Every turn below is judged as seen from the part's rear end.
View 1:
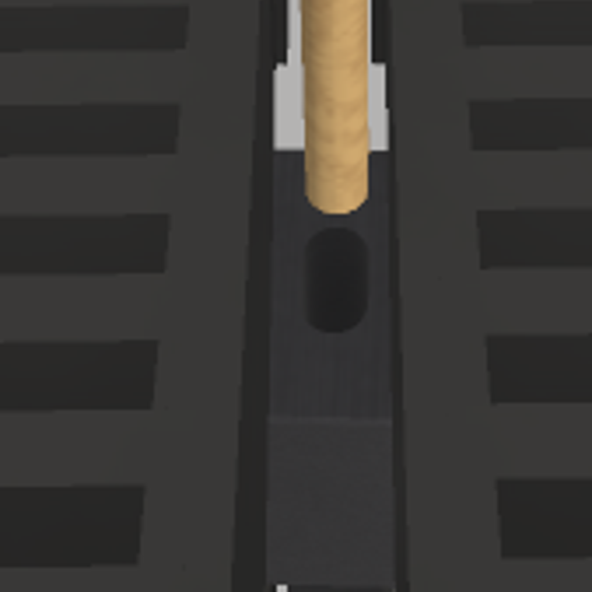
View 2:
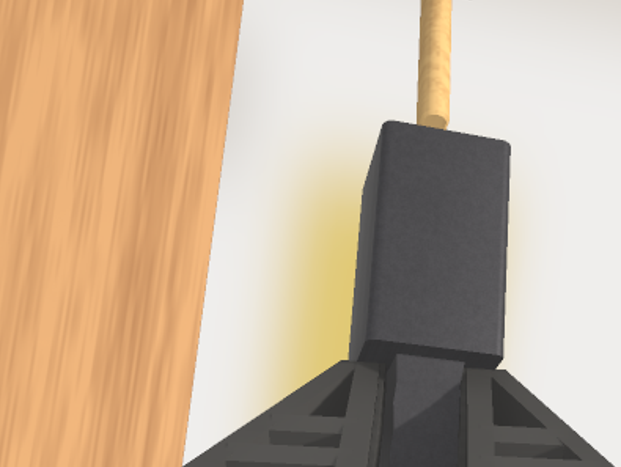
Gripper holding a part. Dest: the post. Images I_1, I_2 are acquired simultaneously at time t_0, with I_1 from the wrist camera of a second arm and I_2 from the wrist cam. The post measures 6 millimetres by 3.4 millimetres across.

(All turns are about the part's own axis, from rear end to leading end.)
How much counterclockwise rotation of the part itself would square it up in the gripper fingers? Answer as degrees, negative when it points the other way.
11
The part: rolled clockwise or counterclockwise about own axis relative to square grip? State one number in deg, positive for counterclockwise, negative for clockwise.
-11
